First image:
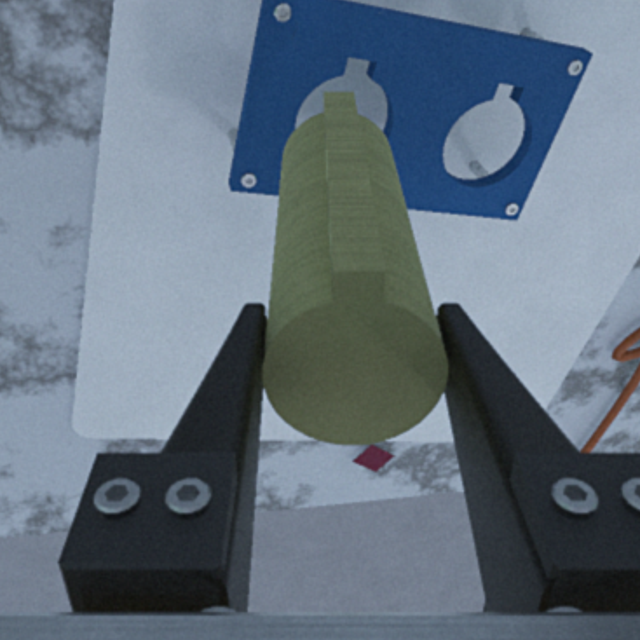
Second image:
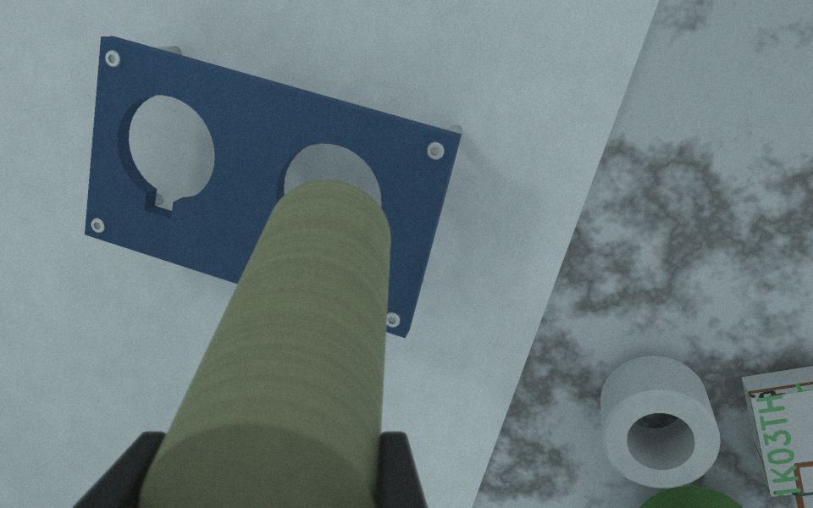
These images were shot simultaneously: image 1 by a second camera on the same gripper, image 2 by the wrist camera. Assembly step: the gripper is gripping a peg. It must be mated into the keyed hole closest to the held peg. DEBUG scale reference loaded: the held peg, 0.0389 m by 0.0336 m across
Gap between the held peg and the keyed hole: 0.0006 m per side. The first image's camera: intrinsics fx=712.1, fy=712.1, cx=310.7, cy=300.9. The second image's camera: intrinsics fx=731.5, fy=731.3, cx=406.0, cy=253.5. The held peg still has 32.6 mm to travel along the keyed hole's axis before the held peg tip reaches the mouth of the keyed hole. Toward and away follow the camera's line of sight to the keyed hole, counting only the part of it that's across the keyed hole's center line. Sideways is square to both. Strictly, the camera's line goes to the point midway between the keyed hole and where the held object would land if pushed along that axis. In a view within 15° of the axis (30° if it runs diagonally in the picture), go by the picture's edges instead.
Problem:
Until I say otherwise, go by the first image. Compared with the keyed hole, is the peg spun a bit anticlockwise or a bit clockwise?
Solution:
anticlockwise

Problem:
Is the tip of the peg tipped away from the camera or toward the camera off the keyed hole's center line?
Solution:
Away

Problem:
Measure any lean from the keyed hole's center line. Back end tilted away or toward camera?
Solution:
toward

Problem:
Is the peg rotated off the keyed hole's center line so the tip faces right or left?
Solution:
Right

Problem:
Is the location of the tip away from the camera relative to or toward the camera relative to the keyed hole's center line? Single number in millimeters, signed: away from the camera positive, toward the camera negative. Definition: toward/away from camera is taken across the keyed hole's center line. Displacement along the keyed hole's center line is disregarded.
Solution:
-8

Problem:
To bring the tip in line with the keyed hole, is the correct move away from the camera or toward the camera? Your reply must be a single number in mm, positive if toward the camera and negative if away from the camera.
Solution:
-8
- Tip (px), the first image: [337, 164]
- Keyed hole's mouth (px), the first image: [344, 125]
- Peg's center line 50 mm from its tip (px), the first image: [343, 240]
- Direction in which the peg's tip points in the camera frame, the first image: [0.00, -0.53, 0.85]
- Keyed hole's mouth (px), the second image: [327, 198]
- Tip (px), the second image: [329, 238]
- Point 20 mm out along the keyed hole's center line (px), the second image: [305, 214]
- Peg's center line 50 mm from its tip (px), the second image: [305, 330]
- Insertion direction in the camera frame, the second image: [0.22, -0.30, 0.93]
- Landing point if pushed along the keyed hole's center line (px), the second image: [362, 208]
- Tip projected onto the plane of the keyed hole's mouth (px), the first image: [313, 121]
